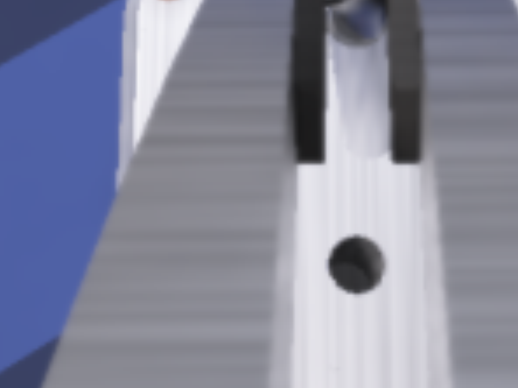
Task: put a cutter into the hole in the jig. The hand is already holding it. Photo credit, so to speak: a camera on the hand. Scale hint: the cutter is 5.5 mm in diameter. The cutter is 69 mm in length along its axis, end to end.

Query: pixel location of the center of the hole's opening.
x=357, y=264

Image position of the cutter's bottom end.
x=368, y=136

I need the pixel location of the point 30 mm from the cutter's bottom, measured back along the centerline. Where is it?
x=357, y=21

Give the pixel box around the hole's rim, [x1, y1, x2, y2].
[329, 237, 384, 292]

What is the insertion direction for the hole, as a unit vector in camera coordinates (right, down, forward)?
[-0.09, 0.37, 0.92]

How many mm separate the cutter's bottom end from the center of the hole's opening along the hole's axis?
Unclear when looking along the axis: about 15 to 39 mm. A look from the side would help.

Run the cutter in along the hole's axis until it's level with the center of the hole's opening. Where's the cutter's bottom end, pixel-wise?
x=339, y=207

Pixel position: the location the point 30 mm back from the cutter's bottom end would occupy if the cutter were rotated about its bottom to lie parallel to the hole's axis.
x=403, y=53

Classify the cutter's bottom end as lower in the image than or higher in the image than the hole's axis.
higher

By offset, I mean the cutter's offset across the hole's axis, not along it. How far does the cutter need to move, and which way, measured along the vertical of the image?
6.9 mm toward the bottom

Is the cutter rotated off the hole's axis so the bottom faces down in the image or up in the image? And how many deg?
down, 6 degrees

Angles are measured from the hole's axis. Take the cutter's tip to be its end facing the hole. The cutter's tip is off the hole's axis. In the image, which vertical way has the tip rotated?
Down

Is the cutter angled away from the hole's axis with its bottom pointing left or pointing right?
right

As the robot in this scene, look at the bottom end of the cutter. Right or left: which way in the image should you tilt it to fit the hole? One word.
left
